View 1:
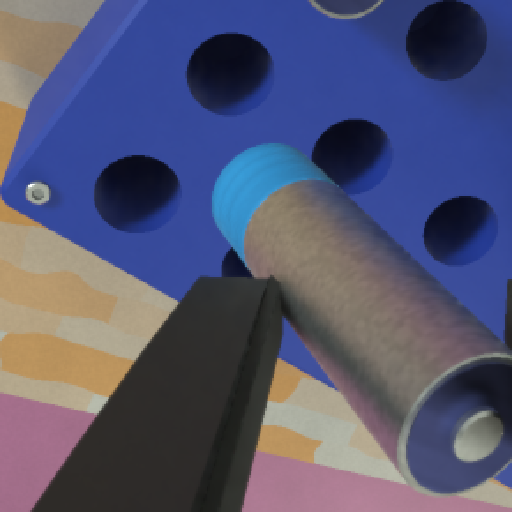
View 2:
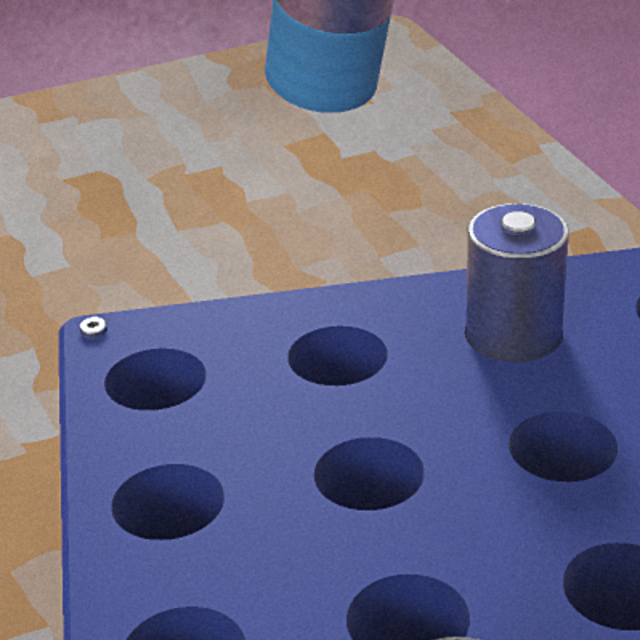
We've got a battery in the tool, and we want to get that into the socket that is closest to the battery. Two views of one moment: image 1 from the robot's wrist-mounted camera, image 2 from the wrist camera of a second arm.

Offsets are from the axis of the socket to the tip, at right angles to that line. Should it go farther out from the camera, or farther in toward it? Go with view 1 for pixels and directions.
Farther in toward the camera, 1.6 mm.
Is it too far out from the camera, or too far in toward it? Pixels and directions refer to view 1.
Too far out from the camera, 1.6 mm.
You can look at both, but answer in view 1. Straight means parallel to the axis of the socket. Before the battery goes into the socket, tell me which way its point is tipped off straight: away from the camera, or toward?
Toward
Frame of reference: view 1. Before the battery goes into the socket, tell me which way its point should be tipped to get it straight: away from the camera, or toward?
Away
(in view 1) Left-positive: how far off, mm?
-0.9 mm
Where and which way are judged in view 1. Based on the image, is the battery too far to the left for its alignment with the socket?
No
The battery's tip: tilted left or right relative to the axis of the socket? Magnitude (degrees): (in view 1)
Left, 15°
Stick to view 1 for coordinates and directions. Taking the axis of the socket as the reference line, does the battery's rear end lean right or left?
Right
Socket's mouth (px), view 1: (231, 74)
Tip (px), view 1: (264, 194)
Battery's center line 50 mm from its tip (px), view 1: (473, 429)
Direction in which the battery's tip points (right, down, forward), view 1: [-0.46, -0.33, 0.82]
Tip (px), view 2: (320, 78)
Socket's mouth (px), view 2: (337, 355)
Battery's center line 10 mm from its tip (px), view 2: (331, 11)
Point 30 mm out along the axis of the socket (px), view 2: (327, 176)
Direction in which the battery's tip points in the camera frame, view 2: [-0.16, 0.63, 0.76]
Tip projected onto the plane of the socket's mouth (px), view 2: (336, 362)
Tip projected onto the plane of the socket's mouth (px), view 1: (238, 82)
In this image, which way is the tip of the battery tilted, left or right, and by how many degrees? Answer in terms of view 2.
Left, 10 degrees
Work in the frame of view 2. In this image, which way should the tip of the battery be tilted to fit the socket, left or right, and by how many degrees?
Right, 10 degrees
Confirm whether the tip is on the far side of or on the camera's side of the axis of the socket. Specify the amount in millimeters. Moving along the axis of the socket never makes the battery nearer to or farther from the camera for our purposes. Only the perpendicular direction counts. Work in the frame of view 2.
Camera's side, 1.8 mm
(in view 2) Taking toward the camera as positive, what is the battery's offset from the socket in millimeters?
1.8 mm
